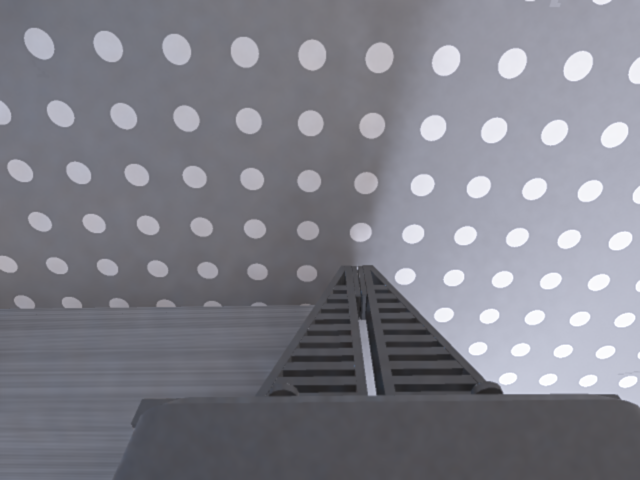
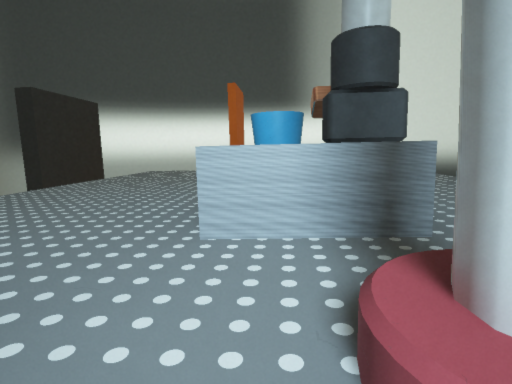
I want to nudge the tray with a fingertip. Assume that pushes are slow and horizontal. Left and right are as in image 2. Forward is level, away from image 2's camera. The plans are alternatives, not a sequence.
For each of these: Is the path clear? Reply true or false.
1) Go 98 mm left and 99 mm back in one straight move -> false
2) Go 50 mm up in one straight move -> true
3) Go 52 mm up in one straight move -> true
